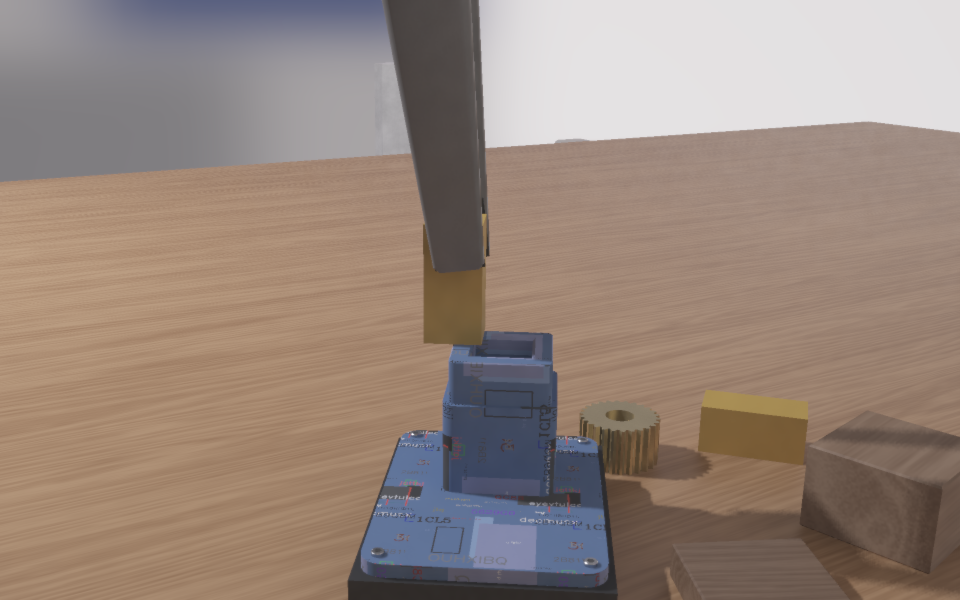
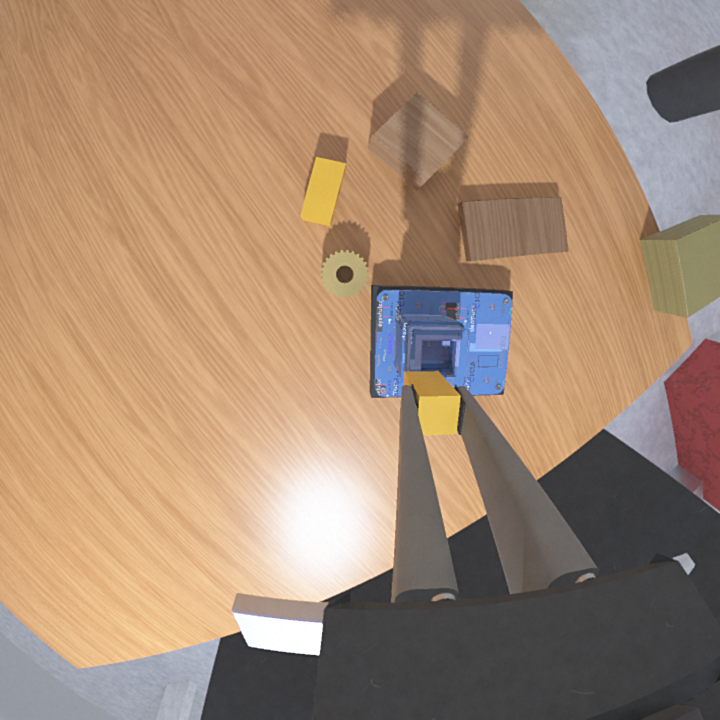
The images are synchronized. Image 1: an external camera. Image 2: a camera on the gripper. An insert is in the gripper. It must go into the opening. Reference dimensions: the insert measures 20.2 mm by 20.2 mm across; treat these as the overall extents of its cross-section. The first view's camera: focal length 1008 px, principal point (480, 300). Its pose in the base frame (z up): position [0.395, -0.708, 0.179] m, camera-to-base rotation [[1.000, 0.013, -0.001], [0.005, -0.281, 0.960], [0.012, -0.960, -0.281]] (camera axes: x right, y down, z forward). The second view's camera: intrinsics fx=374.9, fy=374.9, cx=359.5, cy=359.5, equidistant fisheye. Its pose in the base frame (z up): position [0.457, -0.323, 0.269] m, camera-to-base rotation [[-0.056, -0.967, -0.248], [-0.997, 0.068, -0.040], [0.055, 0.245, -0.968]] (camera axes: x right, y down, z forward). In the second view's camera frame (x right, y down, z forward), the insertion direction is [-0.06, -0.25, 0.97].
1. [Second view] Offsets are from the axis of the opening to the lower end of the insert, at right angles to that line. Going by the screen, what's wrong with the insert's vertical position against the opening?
It's low

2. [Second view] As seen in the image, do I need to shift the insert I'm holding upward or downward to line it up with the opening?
upward

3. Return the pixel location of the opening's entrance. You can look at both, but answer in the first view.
(502, 346)

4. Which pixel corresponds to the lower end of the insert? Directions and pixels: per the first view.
(455, 335)

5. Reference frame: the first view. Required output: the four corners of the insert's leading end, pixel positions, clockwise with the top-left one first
(430, 325), (485, 327), (481, 345), (423, 343)

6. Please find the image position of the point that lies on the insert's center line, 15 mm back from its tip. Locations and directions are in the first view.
(455, 295)

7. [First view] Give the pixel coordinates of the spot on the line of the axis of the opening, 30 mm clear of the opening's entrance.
(504, 262)

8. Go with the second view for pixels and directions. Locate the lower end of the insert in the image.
(420, 388)

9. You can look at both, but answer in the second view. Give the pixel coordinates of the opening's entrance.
(439, 358)

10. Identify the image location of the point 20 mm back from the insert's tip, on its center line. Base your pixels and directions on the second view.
(428, 399)

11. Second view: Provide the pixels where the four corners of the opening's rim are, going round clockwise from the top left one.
(422, 341), (457, 341), (454, 375), (421, 375)

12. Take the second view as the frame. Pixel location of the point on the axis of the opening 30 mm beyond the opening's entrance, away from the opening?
(454, 373)

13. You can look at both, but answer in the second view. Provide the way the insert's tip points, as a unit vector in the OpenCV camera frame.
[-0.06, -0.25, 0.97]

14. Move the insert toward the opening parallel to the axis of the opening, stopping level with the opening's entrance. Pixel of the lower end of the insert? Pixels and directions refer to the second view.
(420, 387)

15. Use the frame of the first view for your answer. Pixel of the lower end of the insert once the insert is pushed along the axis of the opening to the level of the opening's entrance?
(455, 335)

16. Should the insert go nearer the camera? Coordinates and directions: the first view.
Yes

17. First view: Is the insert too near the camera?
No
